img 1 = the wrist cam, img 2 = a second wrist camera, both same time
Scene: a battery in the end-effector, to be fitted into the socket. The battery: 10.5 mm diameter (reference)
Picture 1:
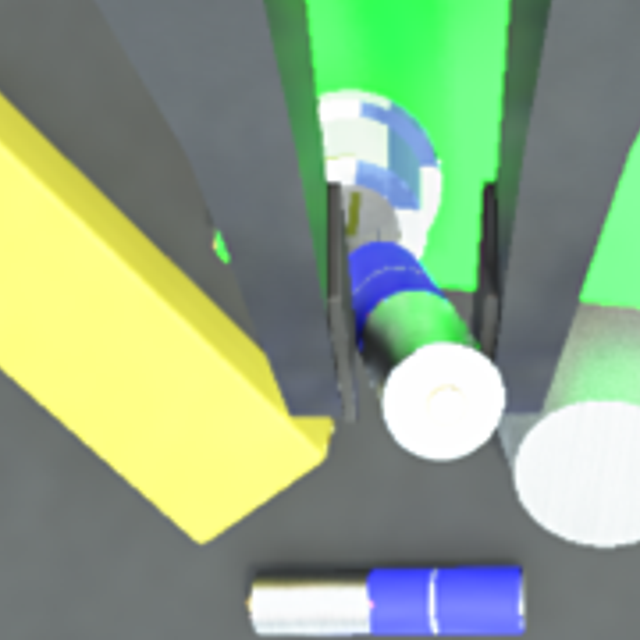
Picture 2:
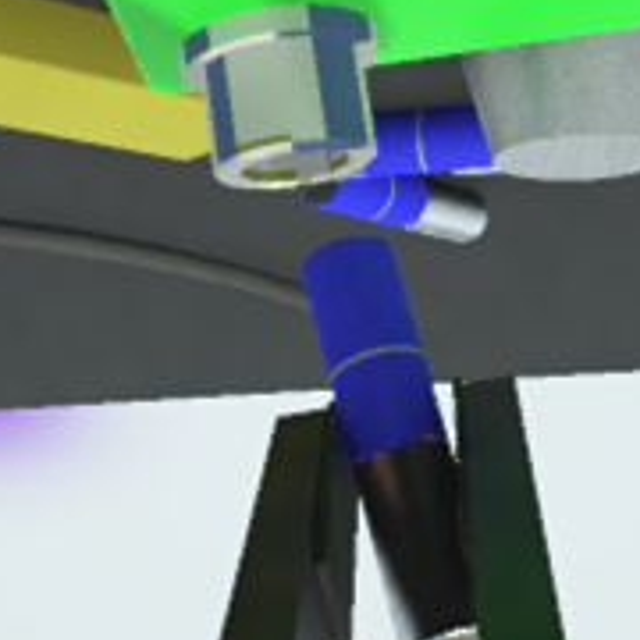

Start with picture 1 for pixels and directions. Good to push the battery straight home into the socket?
No. Swing the battery's rear end 7° left and 16° to the far side, pivoting on its leading end. Shift the battery 4.0 mm left and 0.7 mm to the near side. Then guide it straight in.
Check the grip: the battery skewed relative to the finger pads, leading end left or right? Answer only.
left
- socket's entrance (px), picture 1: (348,233)
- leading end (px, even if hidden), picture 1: (381,286)
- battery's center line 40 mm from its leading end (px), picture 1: (437,389)
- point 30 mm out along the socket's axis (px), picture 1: (341,370)
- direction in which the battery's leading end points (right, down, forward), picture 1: [-0.15, -0.41, 0.90]
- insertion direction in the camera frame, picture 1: [-0.01, -0.66, 0.76]
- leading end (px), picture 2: (346,258)
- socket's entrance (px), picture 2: (296,166)
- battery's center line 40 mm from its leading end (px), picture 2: (444,609)
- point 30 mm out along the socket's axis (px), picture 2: (335,434)
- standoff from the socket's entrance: 11.1 mm
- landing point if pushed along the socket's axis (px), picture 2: (331,162)
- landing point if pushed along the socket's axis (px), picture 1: (382,240)
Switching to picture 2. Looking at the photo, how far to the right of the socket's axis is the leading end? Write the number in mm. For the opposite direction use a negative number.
4.0
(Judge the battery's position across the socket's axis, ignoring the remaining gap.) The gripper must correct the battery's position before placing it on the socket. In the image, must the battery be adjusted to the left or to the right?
To the left
